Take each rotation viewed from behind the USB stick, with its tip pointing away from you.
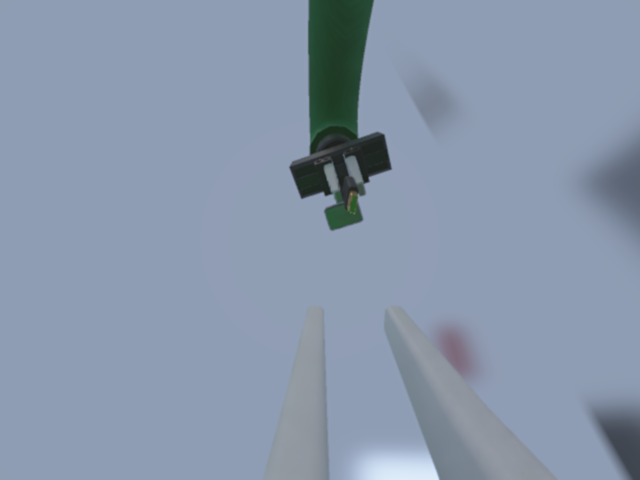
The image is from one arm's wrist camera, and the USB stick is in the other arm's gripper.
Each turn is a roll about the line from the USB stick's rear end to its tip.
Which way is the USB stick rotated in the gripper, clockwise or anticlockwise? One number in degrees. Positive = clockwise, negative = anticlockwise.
-27
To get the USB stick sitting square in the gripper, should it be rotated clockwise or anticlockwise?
clockwise
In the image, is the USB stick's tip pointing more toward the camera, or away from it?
toward
